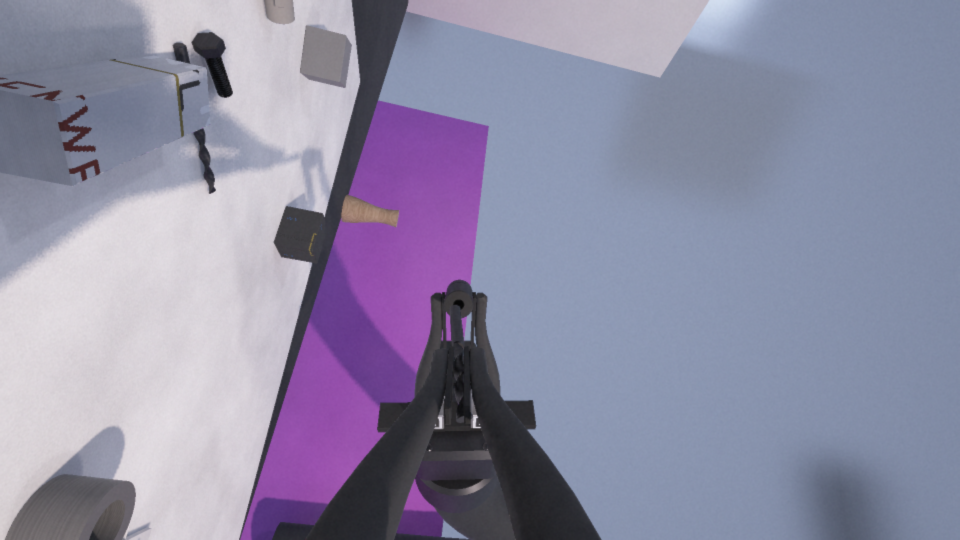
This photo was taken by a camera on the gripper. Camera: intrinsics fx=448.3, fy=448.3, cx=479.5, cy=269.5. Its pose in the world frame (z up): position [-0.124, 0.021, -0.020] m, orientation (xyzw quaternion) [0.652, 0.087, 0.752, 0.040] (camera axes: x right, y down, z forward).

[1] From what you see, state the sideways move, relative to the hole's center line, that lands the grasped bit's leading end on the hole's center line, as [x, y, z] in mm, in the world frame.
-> [0.0, -0.3, 1.4]
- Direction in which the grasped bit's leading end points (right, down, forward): [-0.09, -0.34, 0.94]
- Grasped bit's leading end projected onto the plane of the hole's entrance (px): (455, 303)
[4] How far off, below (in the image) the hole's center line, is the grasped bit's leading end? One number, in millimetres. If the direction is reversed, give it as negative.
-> -0.5
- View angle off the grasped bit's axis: 25°
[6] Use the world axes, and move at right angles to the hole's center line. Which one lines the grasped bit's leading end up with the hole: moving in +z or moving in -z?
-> +z
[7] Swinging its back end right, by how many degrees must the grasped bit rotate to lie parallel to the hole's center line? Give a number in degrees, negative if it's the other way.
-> -3
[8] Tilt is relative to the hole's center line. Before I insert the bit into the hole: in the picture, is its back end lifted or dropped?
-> Dropped
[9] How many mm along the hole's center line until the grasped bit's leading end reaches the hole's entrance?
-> Can't tell exactly when looking along the axis: probably 0 to 12 mm. A look from the side would help.
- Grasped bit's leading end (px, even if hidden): (454, 309)
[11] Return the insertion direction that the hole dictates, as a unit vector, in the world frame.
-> [0.97, 0.23, 0.07]
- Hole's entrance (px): (458, 304)
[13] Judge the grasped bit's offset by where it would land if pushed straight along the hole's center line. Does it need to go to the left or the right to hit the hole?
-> right
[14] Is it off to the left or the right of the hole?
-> left
